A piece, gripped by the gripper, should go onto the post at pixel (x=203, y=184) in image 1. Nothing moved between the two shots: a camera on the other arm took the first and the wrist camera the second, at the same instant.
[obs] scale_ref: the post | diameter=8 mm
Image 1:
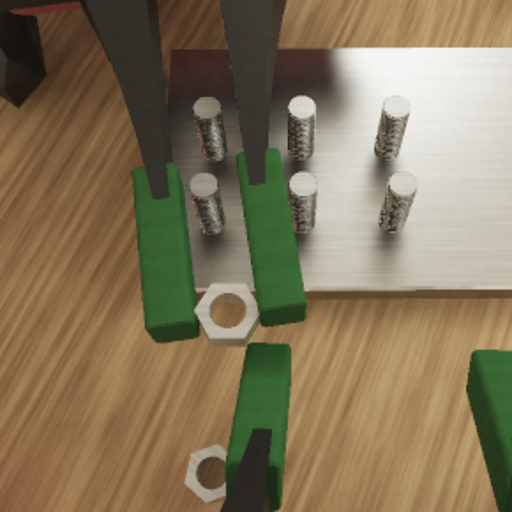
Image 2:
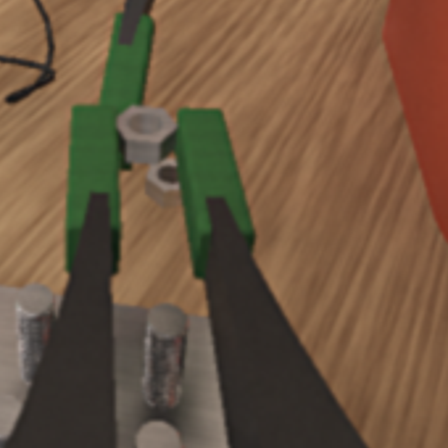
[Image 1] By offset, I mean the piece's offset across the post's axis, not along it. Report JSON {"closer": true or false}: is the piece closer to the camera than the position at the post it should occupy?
{"closer": true}
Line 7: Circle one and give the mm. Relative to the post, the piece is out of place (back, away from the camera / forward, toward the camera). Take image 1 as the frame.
Forward, toward the camera, 41 mm
